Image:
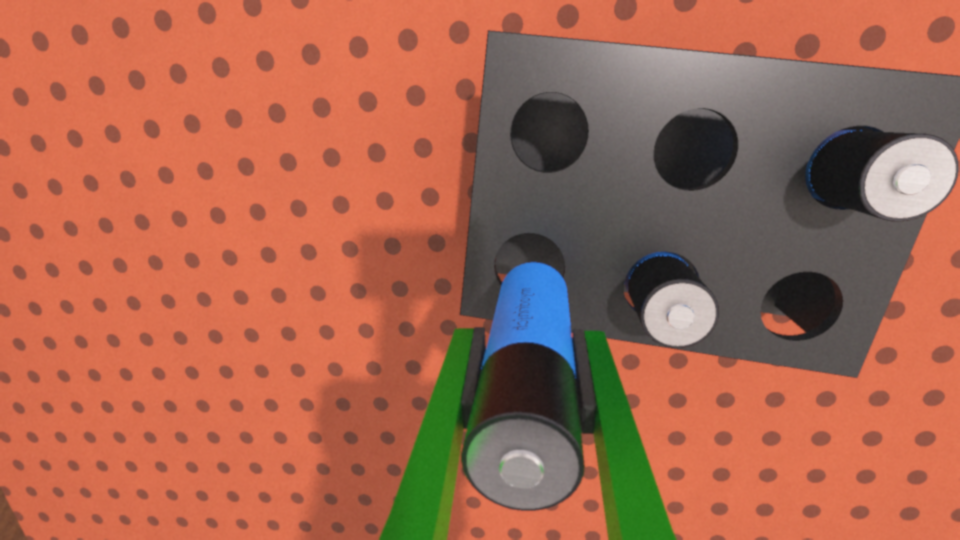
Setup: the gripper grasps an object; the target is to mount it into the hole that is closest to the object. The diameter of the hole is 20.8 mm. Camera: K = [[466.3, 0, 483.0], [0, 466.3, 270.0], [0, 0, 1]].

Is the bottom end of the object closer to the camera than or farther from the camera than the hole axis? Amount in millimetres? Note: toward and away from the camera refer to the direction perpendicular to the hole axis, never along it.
4.4 mm farther
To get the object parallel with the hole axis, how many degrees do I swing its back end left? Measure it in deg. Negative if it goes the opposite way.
+1.0
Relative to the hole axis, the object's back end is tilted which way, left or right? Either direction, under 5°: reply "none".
none
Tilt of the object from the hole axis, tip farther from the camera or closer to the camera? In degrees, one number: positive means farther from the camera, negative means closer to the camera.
-2.0
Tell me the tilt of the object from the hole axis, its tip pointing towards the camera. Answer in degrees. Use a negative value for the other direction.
+2.0
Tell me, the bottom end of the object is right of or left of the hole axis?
right
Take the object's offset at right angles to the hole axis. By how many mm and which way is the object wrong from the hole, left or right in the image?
2.2 mm right
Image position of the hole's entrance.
(529, 267)
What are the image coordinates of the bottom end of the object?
(533, 293)
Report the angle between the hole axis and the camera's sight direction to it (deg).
18.0
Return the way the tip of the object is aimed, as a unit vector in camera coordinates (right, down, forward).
[0.13, -0.35, 0.93]
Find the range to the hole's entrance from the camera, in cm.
13.7 cm
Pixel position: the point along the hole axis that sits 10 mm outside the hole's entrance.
(527, 278)
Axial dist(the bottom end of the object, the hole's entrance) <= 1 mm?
no
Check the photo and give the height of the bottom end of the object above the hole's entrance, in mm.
9.1
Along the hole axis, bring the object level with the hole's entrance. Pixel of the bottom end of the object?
(534, 282)
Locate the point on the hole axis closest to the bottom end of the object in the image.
(527, 277)
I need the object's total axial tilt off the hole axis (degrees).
2.3
